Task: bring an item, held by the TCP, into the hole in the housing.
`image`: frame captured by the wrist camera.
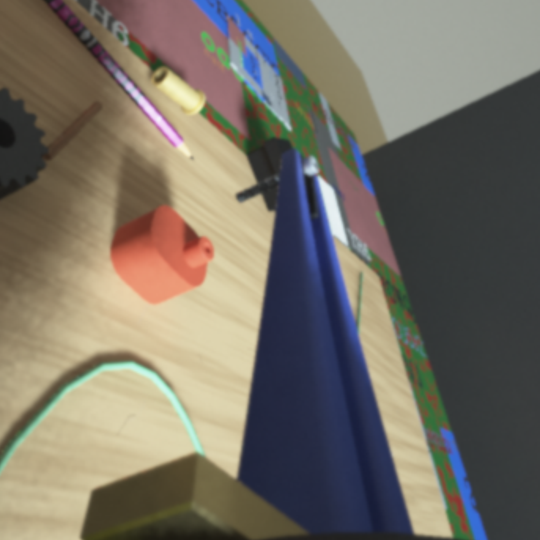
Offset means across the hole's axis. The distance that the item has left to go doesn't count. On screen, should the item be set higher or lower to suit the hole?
lower

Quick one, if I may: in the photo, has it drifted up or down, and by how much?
Up, 12.0 mm

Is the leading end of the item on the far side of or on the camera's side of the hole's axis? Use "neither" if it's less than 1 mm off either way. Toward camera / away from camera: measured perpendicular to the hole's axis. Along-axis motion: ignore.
Camera's side

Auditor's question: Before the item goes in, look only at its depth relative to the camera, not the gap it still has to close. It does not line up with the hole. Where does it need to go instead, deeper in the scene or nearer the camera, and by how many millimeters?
Deeper in the scene, 40.0 mm

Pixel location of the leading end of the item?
x=238, y=198

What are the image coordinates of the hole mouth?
x=207, y=247

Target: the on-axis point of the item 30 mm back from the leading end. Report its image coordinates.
x=312, y=164

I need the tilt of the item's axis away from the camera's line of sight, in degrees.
63 deg

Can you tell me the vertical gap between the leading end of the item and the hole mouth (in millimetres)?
41.4 mm

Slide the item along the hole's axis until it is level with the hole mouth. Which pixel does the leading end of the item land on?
x=145, y=243

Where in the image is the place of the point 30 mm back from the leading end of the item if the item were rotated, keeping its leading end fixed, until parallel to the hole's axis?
x=312, y=161
